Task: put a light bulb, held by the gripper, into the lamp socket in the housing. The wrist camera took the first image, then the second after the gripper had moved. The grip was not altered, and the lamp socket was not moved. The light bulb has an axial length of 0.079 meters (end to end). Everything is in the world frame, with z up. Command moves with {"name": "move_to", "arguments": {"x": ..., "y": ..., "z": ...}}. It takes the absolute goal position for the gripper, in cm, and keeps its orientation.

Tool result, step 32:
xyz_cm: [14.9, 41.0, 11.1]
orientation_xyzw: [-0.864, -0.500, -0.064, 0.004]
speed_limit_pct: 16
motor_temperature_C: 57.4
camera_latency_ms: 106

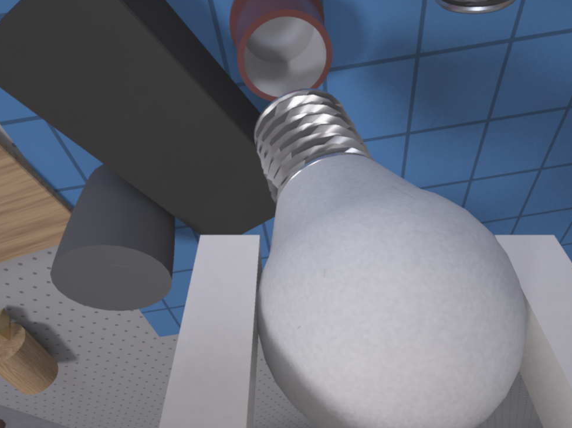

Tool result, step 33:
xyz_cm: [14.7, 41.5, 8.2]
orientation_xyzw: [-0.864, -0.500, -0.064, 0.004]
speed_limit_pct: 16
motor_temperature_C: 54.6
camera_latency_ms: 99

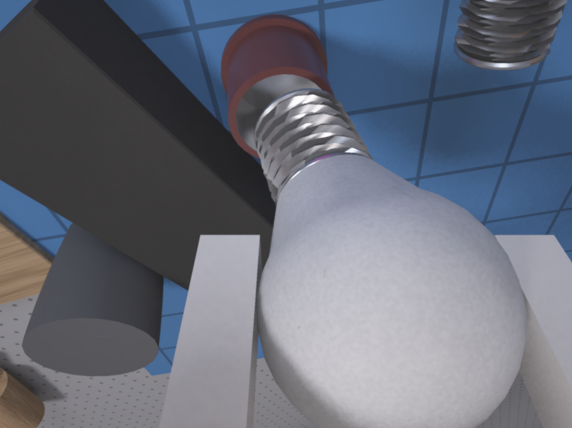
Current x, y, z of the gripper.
[14.7, 41.5, 8.2]

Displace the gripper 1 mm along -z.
{"name": "move_to", "arguments": {"x": 14.7, "y": 41.5, "z": 8.1}}
